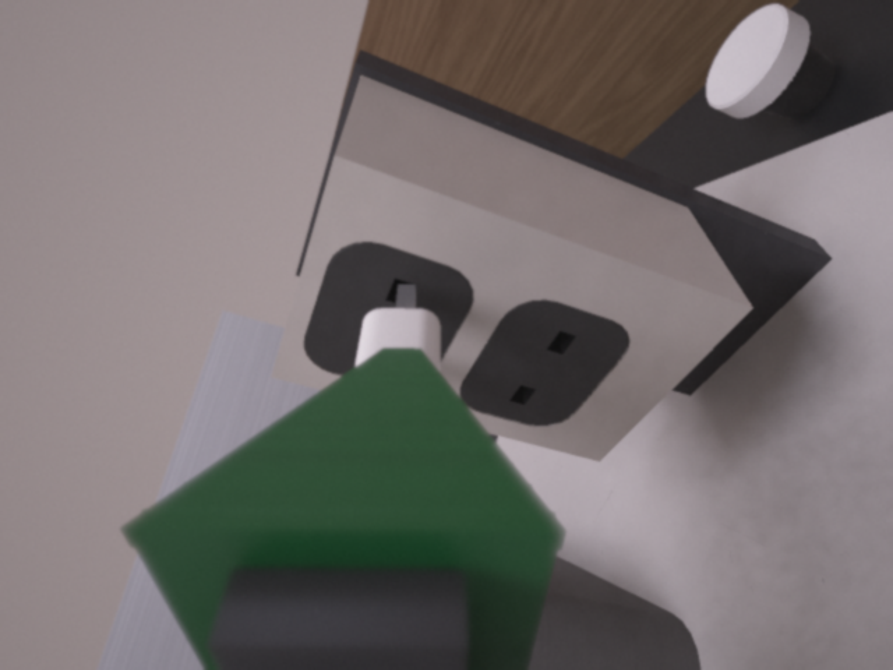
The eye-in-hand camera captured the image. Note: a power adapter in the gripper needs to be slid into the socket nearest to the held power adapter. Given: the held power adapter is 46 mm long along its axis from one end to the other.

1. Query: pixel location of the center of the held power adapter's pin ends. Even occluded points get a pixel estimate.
(408, 331)

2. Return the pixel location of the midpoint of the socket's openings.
(385, 324)

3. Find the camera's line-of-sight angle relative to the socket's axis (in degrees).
41.3

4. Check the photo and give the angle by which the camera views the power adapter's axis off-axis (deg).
37.5

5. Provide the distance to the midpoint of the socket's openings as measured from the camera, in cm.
14.4 cm

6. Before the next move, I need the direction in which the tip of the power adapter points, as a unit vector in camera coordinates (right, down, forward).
[0.00, -0.61, 0.79]

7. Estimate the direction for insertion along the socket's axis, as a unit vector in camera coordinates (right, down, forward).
[0.00, -0.67, 0.75]

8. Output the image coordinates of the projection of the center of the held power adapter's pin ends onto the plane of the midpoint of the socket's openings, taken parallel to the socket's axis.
(408, 324)

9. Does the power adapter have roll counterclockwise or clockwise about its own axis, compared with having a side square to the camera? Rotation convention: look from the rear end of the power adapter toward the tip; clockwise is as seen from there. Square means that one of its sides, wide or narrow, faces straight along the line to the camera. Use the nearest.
counterclockwise

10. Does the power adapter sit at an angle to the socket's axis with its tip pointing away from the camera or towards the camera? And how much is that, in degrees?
4.3 degrees away

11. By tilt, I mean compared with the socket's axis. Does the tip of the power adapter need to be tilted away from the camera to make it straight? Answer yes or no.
no

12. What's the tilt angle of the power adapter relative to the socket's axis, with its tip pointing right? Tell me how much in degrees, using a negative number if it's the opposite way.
0.4

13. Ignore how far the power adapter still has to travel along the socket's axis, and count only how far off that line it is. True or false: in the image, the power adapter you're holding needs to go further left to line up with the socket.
True

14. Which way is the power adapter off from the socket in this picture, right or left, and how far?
Right, 5.9 mm

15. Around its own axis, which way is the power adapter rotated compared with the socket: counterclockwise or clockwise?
counterclockwise

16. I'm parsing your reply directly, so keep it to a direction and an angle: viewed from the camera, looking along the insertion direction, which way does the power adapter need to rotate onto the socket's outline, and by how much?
clockwise 21.1°
